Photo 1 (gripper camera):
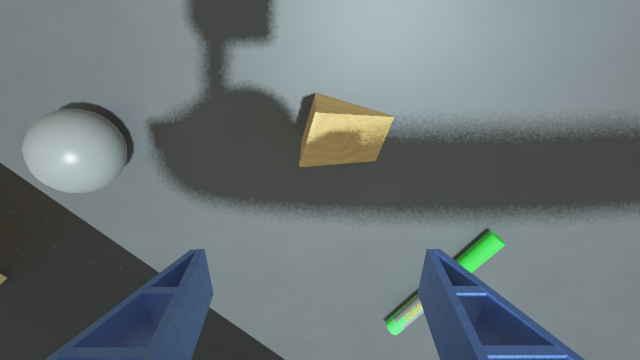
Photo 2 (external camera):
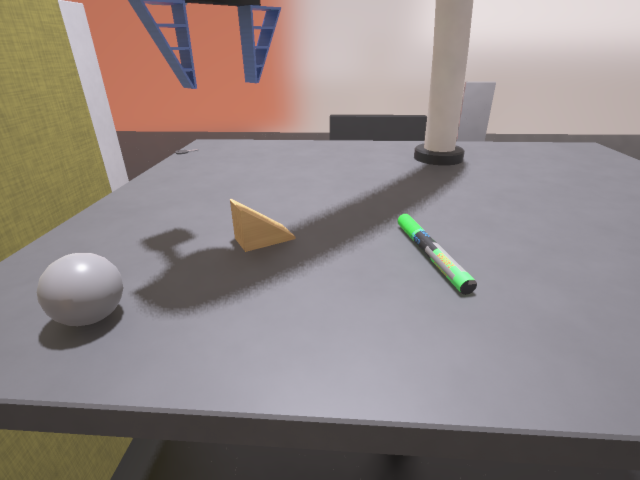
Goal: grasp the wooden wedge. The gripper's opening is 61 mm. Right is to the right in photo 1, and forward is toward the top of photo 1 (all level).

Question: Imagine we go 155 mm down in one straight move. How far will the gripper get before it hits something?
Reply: About 139 mm
